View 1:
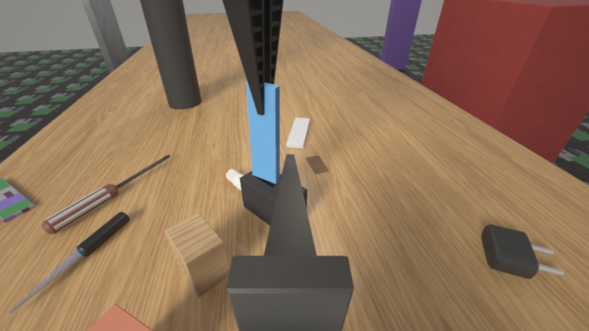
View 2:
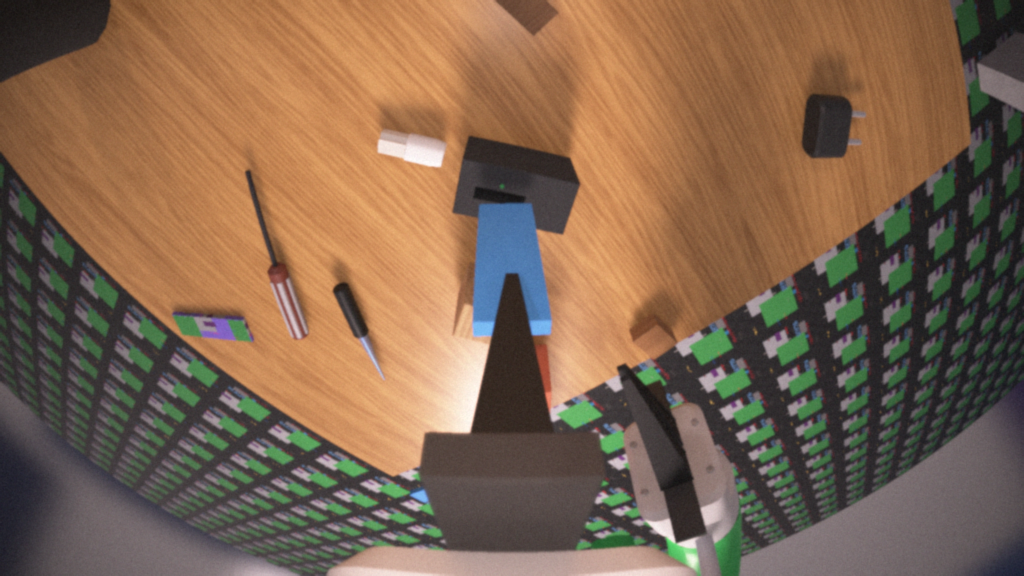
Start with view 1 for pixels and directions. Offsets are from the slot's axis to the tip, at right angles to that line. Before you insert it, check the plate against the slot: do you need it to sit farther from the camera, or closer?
Farther
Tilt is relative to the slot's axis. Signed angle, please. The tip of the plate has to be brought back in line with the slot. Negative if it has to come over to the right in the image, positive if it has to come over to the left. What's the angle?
-2°
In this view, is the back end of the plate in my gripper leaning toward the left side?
No
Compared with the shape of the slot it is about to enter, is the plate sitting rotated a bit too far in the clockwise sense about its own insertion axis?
No
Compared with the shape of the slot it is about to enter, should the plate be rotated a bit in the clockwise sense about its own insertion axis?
Yes
